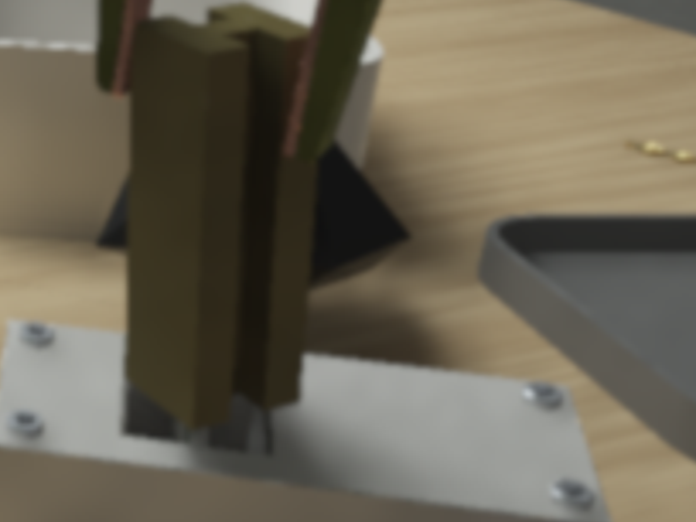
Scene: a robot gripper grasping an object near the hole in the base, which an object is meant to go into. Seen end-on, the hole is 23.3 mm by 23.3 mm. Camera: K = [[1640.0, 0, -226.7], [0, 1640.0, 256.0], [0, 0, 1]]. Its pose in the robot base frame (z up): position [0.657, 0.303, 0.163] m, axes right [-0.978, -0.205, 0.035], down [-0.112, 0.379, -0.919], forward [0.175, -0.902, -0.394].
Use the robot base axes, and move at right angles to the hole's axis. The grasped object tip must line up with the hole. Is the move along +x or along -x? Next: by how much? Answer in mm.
1.9 mm +x
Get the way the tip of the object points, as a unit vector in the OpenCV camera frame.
[0.07, 0.92, 0.40]
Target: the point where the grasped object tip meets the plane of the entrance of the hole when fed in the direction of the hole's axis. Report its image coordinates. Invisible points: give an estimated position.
(207, 410)
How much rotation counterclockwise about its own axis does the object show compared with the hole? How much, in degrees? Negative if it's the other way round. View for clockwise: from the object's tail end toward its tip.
33
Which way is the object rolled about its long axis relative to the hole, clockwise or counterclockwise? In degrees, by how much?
33 degrees counterclockwise
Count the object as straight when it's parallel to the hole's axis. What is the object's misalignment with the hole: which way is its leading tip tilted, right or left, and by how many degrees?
Right, 7 degrees
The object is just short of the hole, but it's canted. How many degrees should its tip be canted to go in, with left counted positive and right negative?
+7°
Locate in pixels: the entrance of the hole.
(195, 400)
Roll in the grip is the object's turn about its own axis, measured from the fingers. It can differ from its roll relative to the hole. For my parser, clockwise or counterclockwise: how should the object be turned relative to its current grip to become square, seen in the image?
counterclockwise
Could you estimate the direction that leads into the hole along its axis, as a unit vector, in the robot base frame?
[0.00, -0.17, -0.99]
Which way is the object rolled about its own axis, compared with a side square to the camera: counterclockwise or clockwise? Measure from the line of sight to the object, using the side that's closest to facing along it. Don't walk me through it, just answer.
counterclockwise
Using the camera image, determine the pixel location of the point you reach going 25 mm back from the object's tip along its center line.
(216, 255)
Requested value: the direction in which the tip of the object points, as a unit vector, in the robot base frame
[-0.10, -0.02, -0.99]
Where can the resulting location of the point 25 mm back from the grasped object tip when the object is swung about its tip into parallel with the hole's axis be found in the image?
(232, 267)
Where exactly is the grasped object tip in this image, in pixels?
(210, 389)
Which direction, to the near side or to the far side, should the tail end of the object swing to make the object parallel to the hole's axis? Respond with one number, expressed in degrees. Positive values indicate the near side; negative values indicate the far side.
8
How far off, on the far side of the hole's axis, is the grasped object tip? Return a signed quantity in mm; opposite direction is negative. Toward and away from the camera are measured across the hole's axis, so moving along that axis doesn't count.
-2.2
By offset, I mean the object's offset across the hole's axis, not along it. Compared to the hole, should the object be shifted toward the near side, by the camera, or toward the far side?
Toward the far side, 2.2 mm.
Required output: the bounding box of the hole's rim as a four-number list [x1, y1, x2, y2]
[125, 354, 266, 449]
